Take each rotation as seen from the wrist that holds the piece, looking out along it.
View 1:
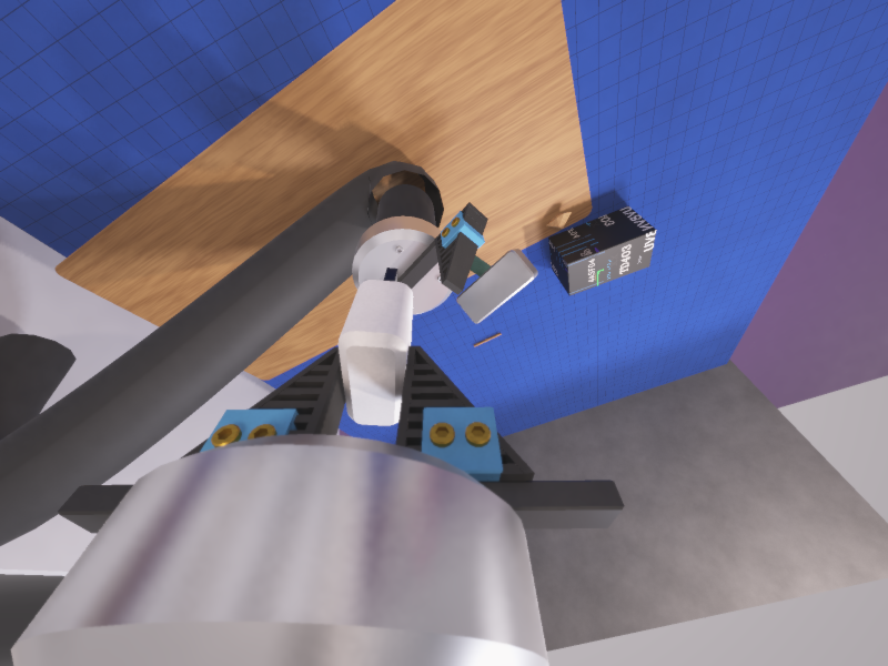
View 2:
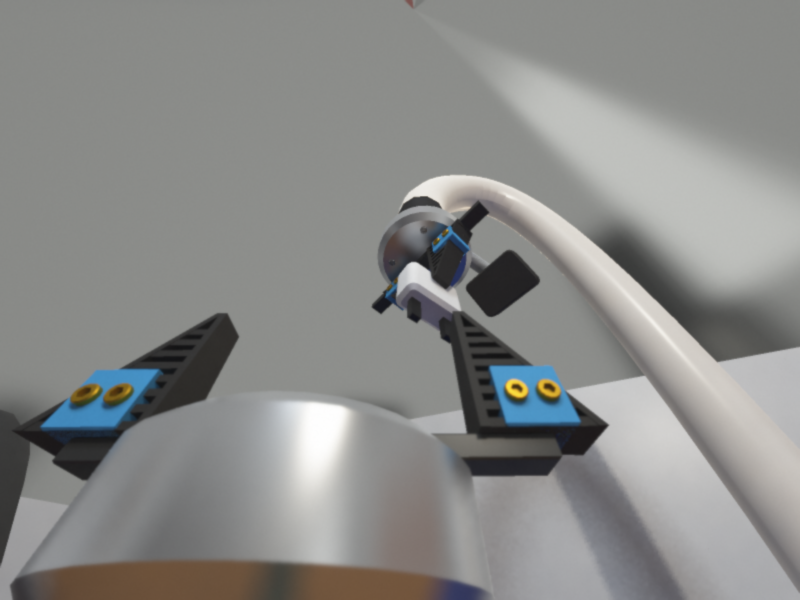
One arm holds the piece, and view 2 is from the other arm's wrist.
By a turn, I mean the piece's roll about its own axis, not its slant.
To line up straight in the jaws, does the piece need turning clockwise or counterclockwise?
counterclockwise
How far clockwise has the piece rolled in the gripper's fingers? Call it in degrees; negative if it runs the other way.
+6
